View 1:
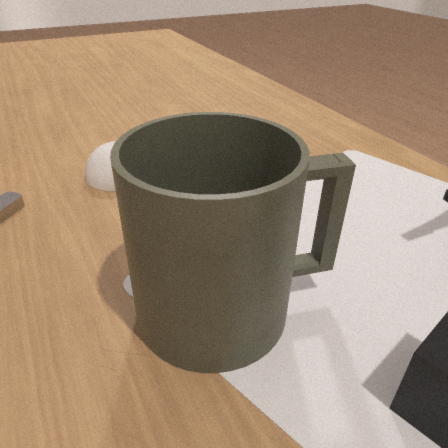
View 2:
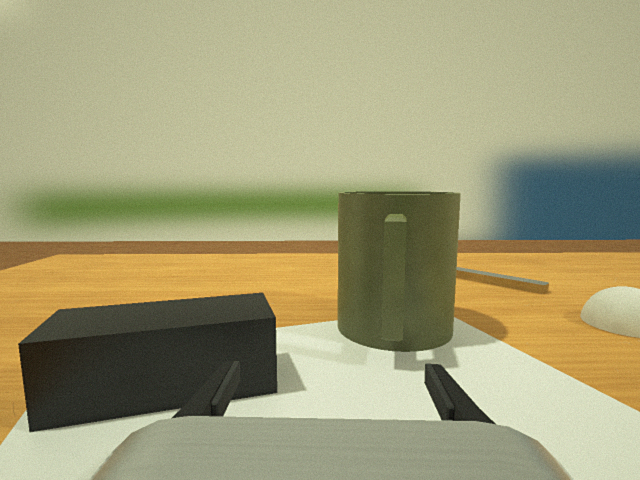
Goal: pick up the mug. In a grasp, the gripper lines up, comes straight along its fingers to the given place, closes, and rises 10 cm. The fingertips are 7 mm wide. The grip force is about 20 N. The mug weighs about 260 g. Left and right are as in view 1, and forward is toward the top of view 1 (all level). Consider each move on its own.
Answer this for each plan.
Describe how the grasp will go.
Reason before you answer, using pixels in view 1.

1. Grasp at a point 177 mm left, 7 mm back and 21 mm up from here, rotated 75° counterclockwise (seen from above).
Open fingertips: [115, 203] and [238, 193]
Their height above the table: 65 mm
Way in: a finger hits the mug at [231, 180].
Answer: A finger hits the mug on the way in.

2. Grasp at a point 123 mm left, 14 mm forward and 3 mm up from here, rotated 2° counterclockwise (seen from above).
Open fingertips: [250, 181] and [309, 235]
Their height above the table: 47 mm
Way in: a finger hits the mug at [337, 222].
Answer: A finger hits the mug on the way in.
